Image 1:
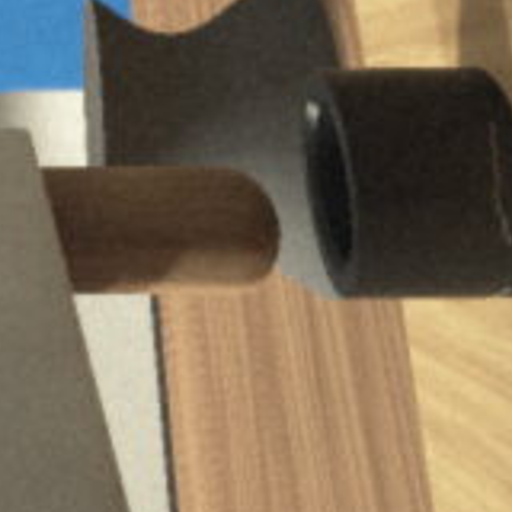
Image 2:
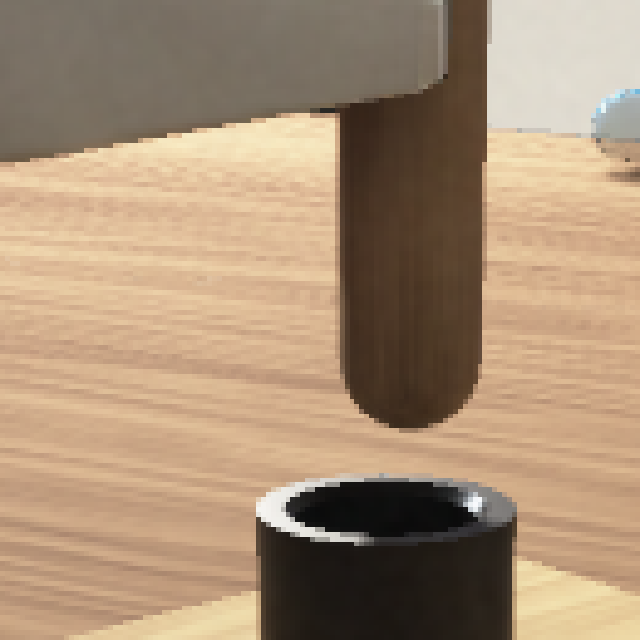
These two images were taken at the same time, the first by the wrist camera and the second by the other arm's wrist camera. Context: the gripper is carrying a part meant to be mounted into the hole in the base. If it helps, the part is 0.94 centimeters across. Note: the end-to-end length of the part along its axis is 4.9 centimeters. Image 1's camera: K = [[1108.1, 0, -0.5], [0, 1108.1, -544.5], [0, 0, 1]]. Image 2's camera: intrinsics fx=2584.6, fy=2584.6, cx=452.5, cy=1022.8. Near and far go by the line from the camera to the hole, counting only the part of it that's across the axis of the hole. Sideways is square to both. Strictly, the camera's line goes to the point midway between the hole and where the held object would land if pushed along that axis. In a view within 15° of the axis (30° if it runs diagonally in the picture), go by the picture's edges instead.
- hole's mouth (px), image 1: [327, 178]
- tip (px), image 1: [278, 228]
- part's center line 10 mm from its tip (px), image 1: [165, 228]
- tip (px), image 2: [409, 427]
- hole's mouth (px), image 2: [386, 507]
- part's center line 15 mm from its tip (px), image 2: [411, 190]
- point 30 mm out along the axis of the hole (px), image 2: [383, 6]
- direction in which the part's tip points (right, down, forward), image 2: [-0.02, 0.90, 0.44]
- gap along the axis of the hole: 0.0035 m
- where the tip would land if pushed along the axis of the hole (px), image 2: [409, 480]
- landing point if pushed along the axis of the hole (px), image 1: [317, 227]
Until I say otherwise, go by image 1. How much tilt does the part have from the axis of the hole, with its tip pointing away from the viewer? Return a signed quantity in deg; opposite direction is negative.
-1
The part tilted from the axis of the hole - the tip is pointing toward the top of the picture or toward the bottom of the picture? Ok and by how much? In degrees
0°
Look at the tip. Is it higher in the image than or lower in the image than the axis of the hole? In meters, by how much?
0.0036 m lower
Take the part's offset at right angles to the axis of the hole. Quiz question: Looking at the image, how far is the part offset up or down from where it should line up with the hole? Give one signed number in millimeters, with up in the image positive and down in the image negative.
-3.6 mm
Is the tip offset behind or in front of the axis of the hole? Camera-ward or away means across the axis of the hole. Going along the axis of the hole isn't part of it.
behind
